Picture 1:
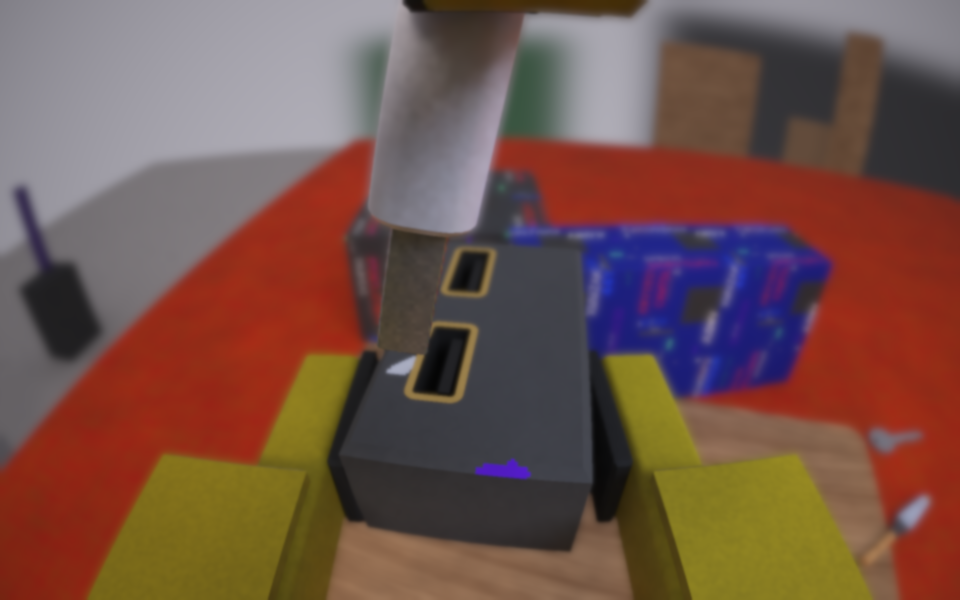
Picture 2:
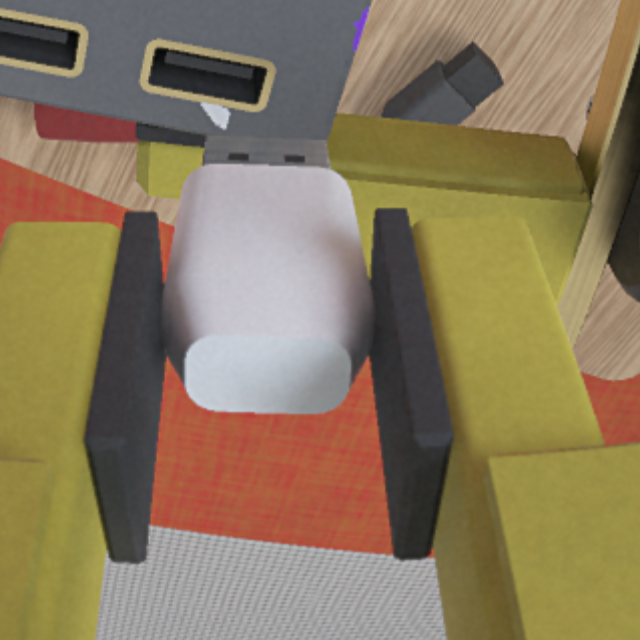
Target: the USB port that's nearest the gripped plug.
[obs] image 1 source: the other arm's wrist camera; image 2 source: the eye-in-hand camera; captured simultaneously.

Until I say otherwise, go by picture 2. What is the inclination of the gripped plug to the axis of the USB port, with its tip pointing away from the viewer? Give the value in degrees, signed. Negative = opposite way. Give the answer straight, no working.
+13
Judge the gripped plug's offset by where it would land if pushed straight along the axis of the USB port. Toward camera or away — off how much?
3 mm away from the camera.
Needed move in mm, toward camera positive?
3 mm
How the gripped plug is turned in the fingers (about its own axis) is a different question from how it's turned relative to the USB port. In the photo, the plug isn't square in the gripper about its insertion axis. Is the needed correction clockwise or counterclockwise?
Counterclockwise
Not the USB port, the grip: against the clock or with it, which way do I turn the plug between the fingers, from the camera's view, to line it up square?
against
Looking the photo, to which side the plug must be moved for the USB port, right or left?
Left
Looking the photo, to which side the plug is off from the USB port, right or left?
Right
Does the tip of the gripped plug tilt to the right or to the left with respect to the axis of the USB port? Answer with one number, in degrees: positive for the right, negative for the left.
+2
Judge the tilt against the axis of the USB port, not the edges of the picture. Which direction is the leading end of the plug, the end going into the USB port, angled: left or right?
right
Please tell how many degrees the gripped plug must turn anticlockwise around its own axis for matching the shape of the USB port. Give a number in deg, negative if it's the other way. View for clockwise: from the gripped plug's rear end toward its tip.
-11
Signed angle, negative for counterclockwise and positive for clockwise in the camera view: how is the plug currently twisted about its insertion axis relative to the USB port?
-11°
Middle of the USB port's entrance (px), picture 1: [443, 358]
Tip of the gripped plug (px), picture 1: [405, 314]
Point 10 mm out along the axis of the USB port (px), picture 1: [438, 289]
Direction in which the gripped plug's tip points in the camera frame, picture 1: [-0.20, 0.83, 0.52]
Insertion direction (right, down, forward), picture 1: [0.01, 0.82, 0.57]
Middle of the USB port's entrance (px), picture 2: [207, 76]
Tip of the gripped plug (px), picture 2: [265, 157]
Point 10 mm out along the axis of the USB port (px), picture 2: [205, 125]
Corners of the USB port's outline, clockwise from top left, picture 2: [155, 45], [268, 67], [257, 105], [147, 84]
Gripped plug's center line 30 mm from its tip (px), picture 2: [267, 309]
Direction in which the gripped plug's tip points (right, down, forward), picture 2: [0.01, -0.30, 0.95]
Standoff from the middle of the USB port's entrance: 11 mm
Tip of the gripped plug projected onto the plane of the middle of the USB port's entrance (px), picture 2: [262, 100]
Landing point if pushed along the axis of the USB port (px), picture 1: [416, 395]
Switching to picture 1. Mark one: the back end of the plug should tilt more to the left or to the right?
left
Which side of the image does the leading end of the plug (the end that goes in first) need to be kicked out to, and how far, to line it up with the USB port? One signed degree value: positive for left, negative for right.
-13°
